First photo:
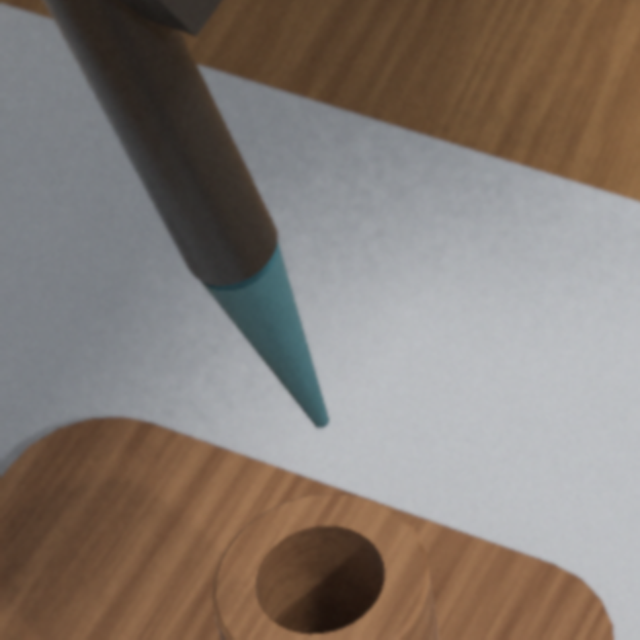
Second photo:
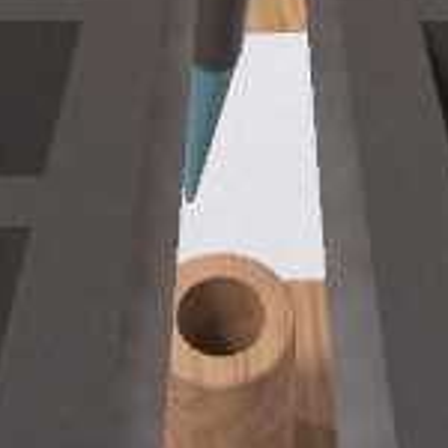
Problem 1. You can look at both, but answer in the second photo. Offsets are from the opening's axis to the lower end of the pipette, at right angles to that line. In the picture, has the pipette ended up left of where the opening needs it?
Yes

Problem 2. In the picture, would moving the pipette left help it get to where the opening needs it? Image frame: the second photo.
No

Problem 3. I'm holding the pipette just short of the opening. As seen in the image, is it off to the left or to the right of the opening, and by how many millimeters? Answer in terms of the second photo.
To the left, 3.0 mm

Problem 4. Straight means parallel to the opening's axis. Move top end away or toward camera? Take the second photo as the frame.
toward

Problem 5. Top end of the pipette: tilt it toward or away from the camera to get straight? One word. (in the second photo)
toward

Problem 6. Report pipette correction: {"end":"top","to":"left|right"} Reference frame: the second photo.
{"end":"top","to":"left"}

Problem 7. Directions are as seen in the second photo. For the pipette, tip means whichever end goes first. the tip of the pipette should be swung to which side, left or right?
right

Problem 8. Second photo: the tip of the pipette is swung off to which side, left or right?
left
